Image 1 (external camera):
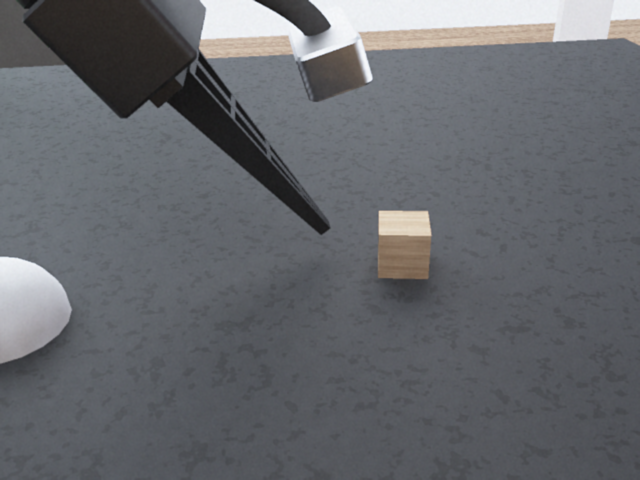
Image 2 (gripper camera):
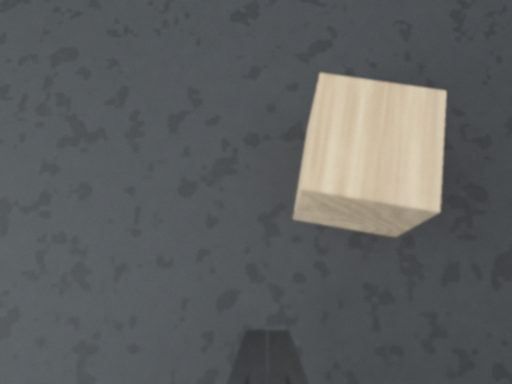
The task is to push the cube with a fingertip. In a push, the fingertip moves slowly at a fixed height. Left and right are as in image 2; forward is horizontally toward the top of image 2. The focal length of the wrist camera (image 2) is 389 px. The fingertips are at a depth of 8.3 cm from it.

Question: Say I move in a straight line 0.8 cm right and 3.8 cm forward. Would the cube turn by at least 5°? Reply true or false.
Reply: true
